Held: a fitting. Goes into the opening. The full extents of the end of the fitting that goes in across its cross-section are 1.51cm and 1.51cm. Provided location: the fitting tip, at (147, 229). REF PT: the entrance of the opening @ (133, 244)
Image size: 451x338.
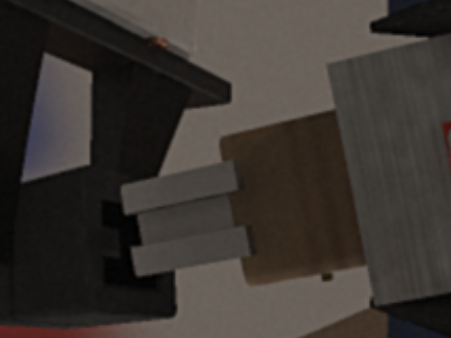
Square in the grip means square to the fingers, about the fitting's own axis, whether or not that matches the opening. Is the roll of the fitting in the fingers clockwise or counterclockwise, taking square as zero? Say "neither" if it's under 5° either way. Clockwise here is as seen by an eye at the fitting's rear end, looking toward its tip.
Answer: neither
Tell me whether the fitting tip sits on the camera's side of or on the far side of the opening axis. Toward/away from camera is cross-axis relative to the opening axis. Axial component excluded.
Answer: camera's side
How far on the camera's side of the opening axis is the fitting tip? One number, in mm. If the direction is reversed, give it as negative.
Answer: +5.9
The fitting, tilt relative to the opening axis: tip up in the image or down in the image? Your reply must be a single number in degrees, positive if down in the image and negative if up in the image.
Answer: +1
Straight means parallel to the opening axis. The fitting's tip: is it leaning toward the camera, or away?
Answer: toward
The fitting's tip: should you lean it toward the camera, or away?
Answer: away
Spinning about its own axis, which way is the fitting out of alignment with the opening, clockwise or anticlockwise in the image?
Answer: It's out anticlockwise.
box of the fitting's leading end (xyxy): [121, 188, 171, 273]
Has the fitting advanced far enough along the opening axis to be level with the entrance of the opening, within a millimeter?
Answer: no
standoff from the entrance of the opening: 8.3 mm
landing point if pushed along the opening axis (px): (110, 236)
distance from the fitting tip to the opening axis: 6.2 mm
